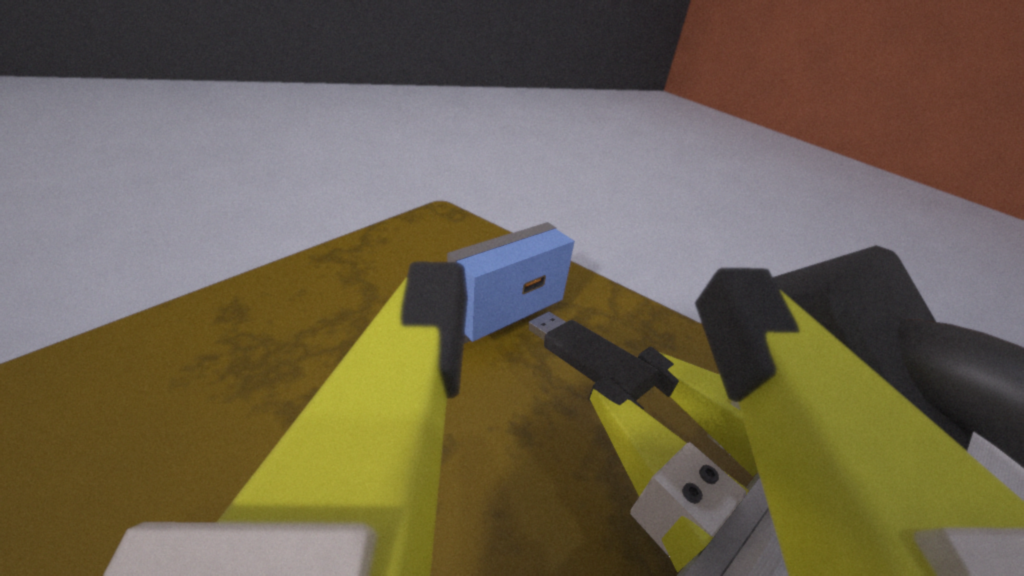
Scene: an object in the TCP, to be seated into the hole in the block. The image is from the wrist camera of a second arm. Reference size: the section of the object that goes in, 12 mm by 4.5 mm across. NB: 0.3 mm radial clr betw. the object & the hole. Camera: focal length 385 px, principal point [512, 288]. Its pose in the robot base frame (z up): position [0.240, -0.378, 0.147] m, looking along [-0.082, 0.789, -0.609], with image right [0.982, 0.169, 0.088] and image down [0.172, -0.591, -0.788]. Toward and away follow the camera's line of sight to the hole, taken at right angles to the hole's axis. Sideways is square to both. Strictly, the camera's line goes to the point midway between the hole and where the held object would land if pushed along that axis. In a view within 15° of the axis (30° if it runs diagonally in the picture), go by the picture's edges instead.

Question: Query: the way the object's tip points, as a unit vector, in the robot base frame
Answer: [-0.74, 0.65, -0.17]
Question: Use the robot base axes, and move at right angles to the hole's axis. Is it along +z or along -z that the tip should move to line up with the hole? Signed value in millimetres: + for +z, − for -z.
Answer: 1
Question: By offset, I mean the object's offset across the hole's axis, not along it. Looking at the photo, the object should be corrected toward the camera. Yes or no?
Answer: No
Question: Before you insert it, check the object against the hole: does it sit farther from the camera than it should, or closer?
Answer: Closer
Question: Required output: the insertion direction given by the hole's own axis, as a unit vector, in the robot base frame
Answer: [-0.74, 0.67, 0.00]
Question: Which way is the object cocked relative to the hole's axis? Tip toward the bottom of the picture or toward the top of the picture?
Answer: down
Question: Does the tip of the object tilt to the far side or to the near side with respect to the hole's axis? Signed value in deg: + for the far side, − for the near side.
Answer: 6
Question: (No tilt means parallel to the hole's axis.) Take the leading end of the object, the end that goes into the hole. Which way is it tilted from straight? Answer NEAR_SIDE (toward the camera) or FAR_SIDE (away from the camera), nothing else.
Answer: FAR_SIDE
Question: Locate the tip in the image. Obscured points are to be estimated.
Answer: [538, 320]
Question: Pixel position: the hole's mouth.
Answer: [534, 284]
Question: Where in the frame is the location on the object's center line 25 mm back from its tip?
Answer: [582, 348]
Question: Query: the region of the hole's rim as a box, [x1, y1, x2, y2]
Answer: [523, 276, 544, 293]
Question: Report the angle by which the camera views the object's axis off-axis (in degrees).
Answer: 53
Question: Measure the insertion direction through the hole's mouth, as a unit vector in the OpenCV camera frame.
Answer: [-0.61, -0.53, 0.59]
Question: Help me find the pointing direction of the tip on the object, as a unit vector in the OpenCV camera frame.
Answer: [-0.63, -0.38, 0.67]
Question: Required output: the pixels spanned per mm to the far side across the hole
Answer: 1.2
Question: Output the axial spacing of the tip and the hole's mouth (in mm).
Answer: 20
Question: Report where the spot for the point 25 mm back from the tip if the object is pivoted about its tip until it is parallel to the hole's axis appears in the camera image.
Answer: [579, 356]
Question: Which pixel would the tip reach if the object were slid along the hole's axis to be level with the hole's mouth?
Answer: [511, 296]
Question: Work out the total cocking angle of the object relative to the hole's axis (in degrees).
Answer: 10
